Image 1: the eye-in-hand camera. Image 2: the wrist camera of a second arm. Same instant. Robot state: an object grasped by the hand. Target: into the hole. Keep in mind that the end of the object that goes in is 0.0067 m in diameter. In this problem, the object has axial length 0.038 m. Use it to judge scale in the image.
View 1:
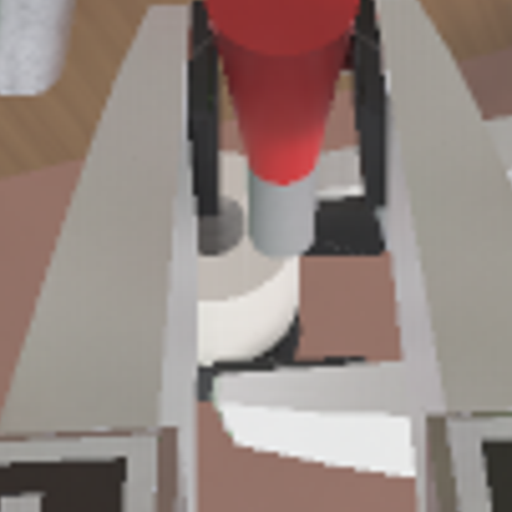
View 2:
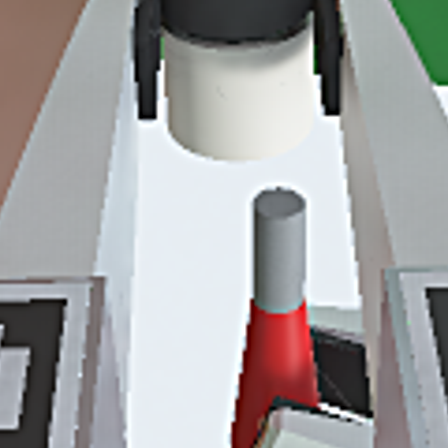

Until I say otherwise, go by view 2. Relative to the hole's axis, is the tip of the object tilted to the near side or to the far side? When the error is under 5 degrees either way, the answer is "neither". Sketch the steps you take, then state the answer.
Tip at (279, 202)
30 mm back along its center line: (277, 394)
If it were straight, that would be at (282, 390)
The difference has a component of 3.6 px to the near side
At about 5.68 px/mm, that's 3.6 / 5.68 = 0.6 mm
Its back end leans asin(0.6 / 30) = 1° that way, so its tip points to the far side
So: neither
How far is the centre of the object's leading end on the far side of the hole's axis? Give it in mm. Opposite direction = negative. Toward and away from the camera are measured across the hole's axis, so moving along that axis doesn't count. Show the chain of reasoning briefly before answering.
View 2: tip at (279, 202), hole at (239, 120)
View 1: tip at (281, 232), hole at (211, 224)
Let g be the gap along the axis, d the offset away from view 2's camera, and s the offset to the right in view 2
s ≈ 4.6 mm
In view 2 it looks 10.1 mm out along the axis: 0.85 g - 0.53 d + 0.01 s = 10.1
In view 1 it looks 6.9 mm across the axis (right is positive): -0.99 d - 0.17 s = 6.9
Solving: g = 7.0 mm, d = -7.8 mm
So: -7.8
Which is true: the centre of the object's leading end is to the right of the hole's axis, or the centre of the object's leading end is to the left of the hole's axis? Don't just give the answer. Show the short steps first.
Tip at (279, 202), hole at (239, 120)
Gap along the axis ≈ 6.9 mm
Pushed straight in, it lands at (278, 154)
Its miss has a component of 37.4 px right
Scale that way ≈ 8.18 px/mm
Offset = 37.4 / 8.18 = 4.6 mm
So: right
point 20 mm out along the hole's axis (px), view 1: (199, 119)
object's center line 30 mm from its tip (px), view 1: (282, 52)
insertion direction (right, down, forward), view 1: [0.02, 0.62, 0.78]
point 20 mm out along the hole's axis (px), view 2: (244, 249)
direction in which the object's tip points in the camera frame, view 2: [-0.01, -0.92, -0.39]
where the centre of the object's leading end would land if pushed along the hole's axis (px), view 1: (282, 265)
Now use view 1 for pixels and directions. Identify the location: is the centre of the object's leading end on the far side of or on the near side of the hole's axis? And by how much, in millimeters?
near side, 5.6 mm
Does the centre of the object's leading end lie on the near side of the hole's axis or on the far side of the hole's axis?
near side
